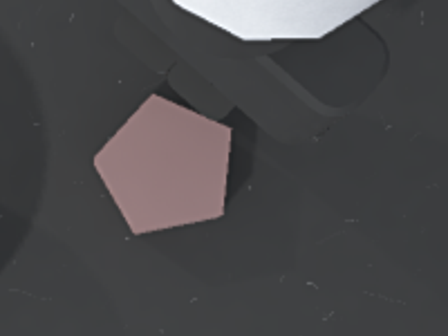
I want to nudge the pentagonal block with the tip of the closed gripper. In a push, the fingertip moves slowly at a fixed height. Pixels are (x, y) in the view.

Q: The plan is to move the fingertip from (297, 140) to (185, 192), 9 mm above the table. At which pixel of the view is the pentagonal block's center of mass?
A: (165, 168)

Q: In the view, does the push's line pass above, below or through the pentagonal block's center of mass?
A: Below it

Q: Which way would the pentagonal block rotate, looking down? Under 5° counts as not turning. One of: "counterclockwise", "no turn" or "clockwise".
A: clockwise
